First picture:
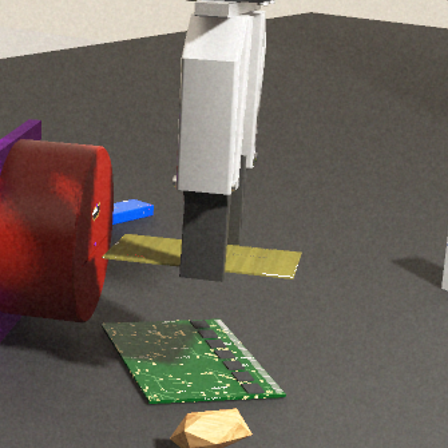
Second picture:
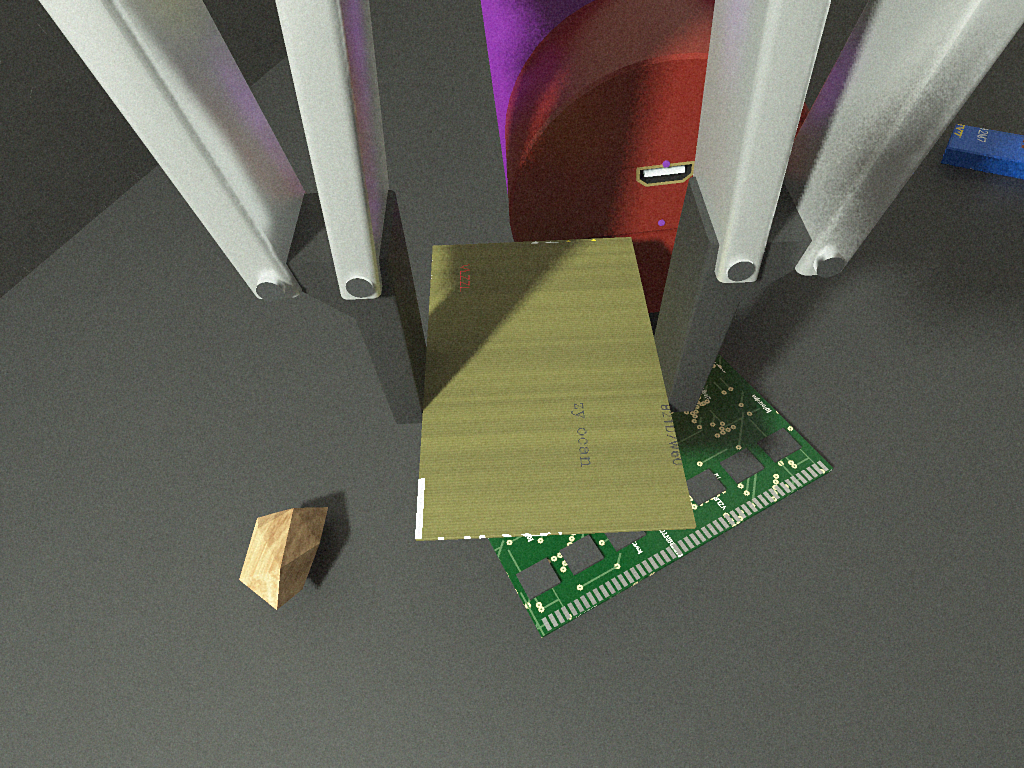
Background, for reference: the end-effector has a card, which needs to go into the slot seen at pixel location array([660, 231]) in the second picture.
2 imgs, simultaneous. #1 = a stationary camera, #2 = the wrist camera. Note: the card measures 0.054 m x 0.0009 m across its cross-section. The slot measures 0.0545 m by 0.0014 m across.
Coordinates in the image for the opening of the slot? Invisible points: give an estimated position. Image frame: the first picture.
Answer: (94,250)
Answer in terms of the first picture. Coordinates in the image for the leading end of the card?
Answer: (113,245)
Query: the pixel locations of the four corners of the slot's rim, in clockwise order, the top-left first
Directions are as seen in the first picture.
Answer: (105,235), (105,237), (82,267), (82,264)
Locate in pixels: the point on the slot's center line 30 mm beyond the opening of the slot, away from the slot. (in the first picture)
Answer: (152,257)
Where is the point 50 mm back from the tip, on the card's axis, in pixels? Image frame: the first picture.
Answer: (219,256)
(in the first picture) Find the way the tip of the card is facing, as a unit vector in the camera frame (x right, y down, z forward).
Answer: [-0.97, -0.10, 0.24]
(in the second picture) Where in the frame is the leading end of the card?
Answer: (531,242)
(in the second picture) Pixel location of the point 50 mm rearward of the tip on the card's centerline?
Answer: (543,386)
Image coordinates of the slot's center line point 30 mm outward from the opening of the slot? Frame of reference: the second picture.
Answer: (679,301)
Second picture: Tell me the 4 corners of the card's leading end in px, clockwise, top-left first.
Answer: (437,244), (625,236), (625,239), (438,247)
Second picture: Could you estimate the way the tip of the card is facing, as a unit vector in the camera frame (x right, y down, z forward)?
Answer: [-0.03, -0.79, 0.62]
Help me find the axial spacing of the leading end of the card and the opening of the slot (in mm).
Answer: 17.7 mm
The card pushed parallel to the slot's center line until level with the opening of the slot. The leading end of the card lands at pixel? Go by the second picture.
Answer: (528,202)
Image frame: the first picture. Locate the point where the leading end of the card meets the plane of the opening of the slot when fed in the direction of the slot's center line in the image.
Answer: (77,241)
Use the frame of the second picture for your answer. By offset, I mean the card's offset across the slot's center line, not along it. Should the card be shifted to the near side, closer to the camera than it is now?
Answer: No
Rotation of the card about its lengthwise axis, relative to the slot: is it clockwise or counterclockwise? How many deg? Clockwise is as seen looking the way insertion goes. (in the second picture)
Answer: Clockwise, 5 degrees
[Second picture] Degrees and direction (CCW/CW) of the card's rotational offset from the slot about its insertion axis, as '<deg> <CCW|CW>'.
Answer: 5 CW
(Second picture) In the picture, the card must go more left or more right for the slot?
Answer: More right
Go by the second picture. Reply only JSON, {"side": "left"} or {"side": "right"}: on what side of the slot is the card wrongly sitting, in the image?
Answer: {"side": "left"}
